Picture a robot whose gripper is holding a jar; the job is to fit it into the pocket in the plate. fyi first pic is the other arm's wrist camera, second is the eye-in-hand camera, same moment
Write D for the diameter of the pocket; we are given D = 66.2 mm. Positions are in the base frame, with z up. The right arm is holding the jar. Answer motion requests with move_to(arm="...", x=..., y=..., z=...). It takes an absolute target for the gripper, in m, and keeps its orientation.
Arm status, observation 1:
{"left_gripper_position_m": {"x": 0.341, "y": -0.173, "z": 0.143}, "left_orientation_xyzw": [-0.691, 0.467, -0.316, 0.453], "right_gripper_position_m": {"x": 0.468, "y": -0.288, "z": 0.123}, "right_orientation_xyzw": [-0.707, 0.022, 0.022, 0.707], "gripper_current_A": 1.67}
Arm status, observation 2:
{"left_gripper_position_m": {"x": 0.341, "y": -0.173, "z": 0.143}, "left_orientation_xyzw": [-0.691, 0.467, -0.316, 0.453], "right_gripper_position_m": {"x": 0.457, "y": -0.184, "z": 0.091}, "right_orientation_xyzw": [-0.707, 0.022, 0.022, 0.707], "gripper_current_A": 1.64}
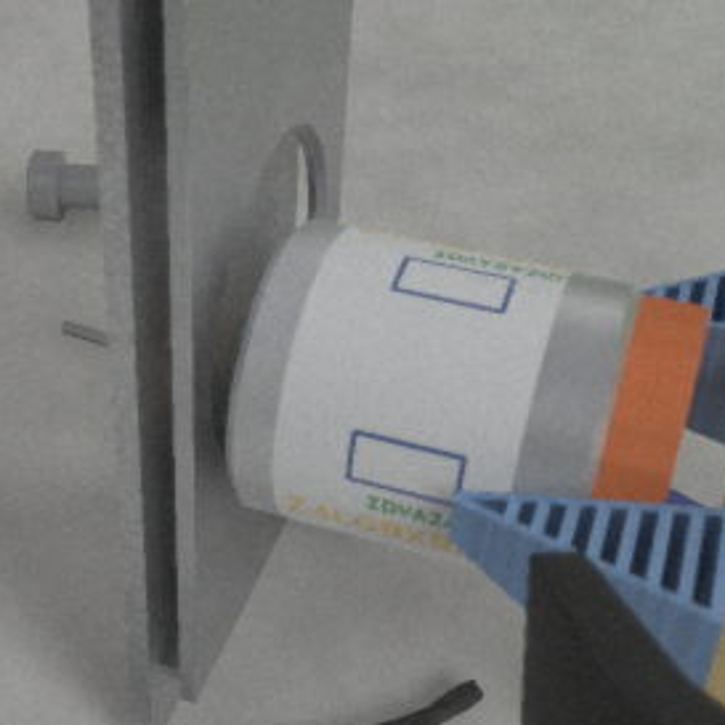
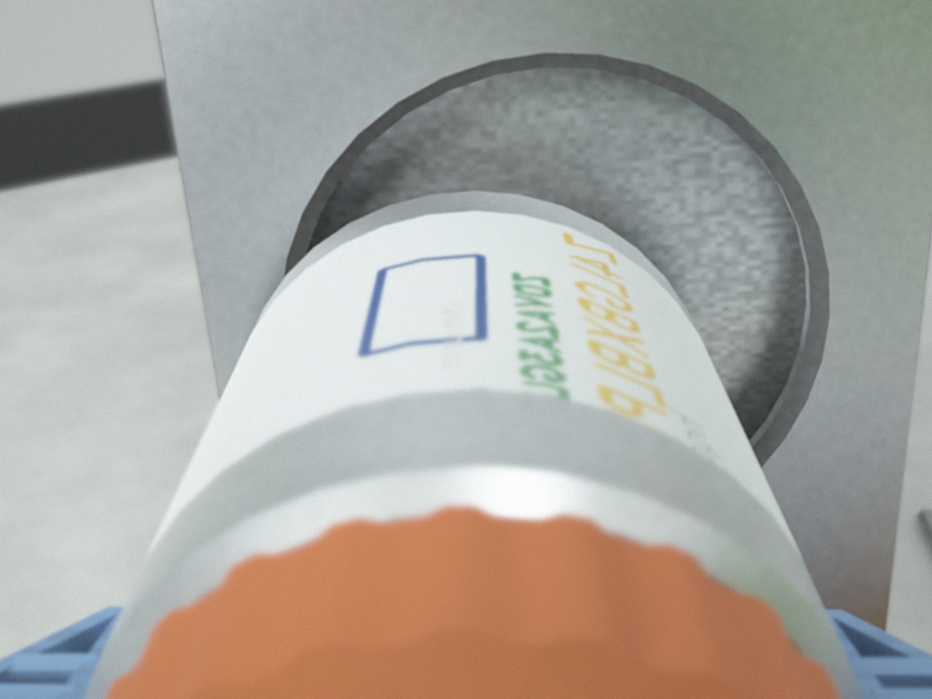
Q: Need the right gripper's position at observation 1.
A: {"x": 0.468, "y": -0.288, "z": 0.123}

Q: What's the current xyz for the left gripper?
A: {"x": 0.341, "y": -0.173, "z": 0.143}

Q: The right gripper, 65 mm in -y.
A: move_to(arm="right", x=0.457, y=-0.249, z=0.091)
